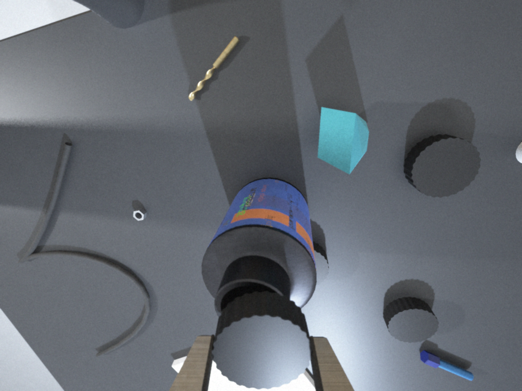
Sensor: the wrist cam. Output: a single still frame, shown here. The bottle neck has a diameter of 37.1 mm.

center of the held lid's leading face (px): (262, 327)
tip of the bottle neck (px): (251, 310)
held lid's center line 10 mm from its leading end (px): (262, 346)
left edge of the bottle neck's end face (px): (215, 303)
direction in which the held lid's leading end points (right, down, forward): [-0.01, -0.32, 0.95]
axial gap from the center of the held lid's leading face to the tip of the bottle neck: 3.3 mm
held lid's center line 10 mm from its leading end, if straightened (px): (259, 347)
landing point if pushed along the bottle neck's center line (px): (262, 321)

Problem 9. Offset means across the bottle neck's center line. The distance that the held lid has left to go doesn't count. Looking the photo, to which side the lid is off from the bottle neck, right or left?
Right

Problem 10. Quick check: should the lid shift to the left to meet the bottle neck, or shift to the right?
It should shift to the left.

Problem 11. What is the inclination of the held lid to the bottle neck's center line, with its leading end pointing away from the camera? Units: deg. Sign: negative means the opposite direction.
5.0

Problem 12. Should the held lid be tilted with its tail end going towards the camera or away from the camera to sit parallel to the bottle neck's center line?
away

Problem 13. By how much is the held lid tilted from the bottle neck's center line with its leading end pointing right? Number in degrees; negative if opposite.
-6.8

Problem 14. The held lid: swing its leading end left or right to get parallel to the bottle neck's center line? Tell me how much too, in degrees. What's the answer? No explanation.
6.8° right

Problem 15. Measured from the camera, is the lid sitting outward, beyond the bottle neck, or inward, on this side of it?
Outward
